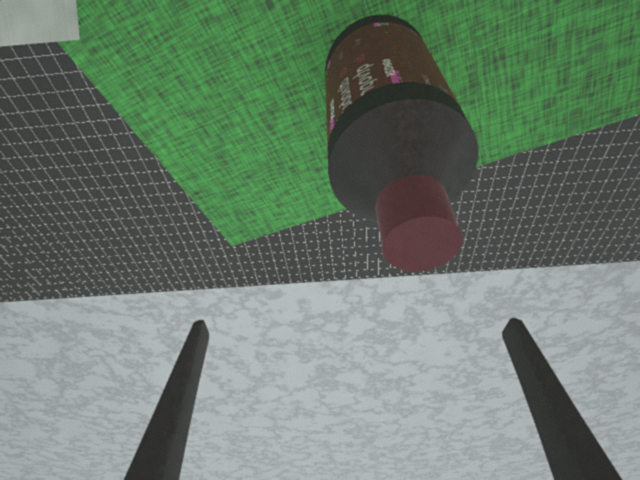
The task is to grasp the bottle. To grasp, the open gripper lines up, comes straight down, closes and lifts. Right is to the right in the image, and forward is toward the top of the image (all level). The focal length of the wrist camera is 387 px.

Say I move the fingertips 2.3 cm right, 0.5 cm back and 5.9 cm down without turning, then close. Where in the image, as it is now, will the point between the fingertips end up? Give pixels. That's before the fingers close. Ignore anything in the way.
(402, 204)

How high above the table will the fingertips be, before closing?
13.1 cm

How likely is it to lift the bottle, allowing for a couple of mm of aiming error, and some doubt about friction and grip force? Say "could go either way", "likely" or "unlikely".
likely

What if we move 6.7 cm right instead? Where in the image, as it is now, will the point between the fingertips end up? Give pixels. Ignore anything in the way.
(595, 325)
